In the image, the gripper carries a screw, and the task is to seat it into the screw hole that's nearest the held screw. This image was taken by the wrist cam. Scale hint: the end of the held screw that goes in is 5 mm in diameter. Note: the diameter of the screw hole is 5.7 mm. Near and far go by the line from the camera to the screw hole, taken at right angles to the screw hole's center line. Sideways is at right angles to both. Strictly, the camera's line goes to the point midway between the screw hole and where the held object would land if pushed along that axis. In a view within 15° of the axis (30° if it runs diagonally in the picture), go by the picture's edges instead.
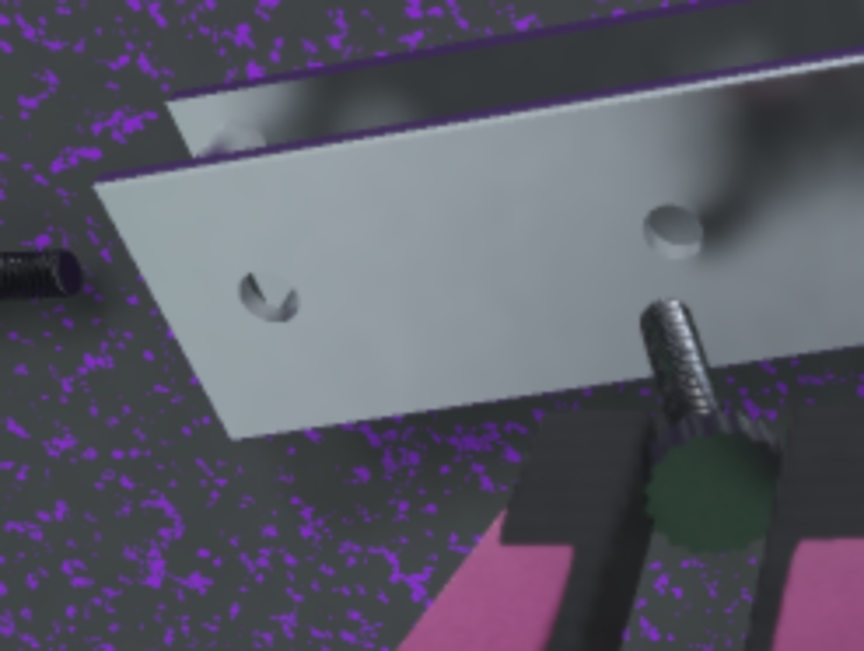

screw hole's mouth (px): [673, 232]
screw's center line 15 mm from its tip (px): [691, 403]
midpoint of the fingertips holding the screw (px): [727, 448]
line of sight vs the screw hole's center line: 31°
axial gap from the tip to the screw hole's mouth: 8 mm
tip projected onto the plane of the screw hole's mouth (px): [681, 276]
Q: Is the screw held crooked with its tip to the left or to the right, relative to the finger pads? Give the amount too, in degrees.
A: 17° left
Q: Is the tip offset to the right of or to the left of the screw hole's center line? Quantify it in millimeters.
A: 2 mm right
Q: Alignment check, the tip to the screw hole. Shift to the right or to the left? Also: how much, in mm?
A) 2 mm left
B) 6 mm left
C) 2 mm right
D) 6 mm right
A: A
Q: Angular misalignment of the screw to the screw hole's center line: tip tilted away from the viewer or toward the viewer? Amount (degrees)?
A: 9° away
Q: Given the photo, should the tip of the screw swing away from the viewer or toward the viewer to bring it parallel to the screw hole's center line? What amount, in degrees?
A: 9° toward
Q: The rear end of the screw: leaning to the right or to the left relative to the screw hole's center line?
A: right
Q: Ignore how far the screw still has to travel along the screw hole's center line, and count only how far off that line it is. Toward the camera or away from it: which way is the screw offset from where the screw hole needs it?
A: Away
